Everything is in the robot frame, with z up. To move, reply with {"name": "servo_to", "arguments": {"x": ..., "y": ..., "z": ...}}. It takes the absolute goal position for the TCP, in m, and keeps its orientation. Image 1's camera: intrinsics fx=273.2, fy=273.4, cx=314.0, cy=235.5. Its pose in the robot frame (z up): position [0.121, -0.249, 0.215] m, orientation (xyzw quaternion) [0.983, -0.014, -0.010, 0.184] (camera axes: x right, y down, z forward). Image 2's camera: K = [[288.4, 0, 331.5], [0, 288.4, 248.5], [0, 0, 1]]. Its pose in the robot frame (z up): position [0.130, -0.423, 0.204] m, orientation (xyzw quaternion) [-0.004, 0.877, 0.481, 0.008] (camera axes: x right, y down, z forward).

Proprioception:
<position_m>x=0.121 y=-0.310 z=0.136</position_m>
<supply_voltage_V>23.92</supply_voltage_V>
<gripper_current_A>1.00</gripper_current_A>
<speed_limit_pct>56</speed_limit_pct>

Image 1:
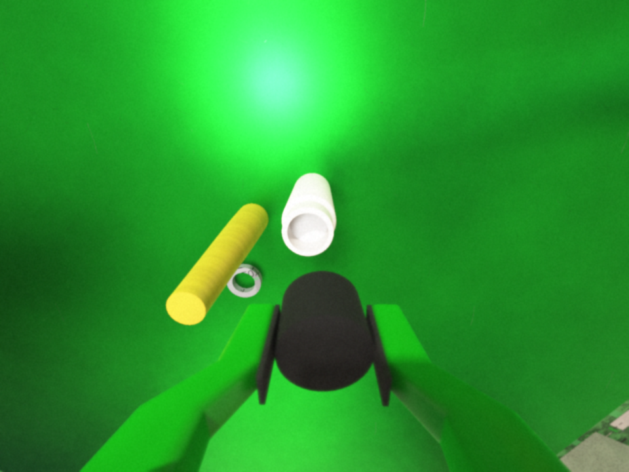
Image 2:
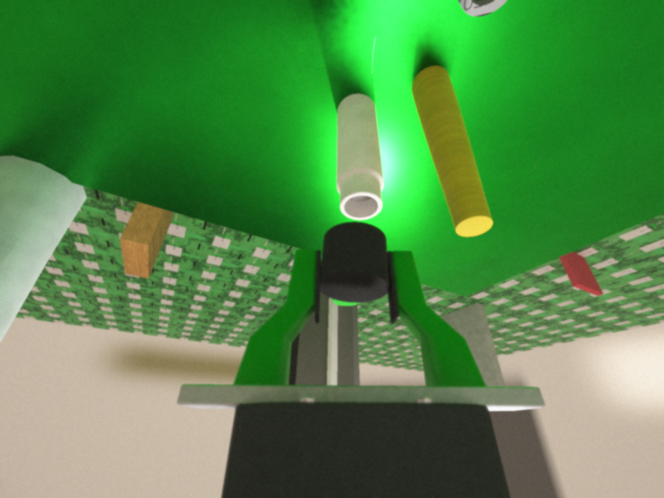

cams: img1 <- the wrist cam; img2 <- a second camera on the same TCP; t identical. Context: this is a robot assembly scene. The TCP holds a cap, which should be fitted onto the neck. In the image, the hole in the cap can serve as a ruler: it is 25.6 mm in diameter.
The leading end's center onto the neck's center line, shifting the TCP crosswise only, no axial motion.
{"name": "servo_to", "arguments": {"x": 0.115, "y": -0.294, "z": 0.136}}
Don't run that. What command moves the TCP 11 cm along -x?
{"name": "servo_to", "arguments": {"x": 0.011, "y": -0.310, "z": 0.136}}
